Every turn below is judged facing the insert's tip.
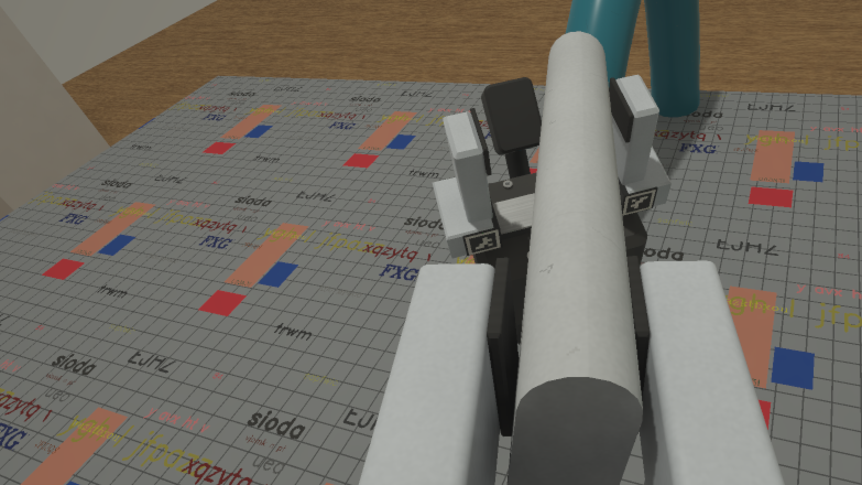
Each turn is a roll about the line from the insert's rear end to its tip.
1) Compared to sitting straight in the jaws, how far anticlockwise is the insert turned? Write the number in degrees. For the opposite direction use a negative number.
8
